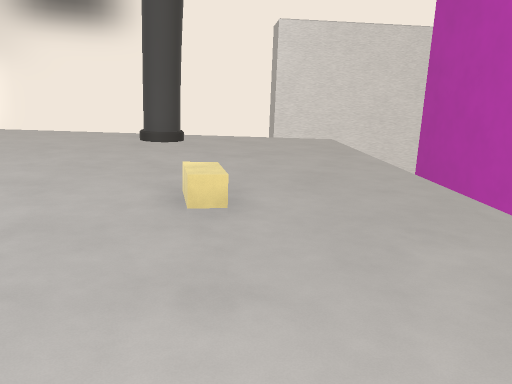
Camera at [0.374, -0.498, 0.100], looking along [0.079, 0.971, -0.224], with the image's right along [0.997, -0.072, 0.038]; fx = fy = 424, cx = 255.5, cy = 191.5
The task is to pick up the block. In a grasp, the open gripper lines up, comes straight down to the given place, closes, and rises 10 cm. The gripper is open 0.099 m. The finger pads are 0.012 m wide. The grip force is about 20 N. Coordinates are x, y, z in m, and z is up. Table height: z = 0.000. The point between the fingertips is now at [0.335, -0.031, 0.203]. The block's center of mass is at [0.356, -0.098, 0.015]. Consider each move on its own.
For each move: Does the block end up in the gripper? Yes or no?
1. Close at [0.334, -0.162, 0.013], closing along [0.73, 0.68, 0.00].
No
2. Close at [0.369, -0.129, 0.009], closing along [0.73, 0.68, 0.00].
No
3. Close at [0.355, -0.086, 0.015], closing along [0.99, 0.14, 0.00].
Yes
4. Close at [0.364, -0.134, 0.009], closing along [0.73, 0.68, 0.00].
No
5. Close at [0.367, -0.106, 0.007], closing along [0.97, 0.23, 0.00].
Yes
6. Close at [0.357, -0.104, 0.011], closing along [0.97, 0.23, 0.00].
Yes
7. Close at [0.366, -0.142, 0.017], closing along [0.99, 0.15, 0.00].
No
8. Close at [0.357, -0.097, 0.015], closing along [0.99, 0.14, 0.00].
Yes
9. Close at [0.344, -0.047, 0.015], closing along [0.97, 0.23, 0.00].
No
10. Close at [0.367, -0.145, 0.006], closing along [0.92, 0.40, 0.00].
No
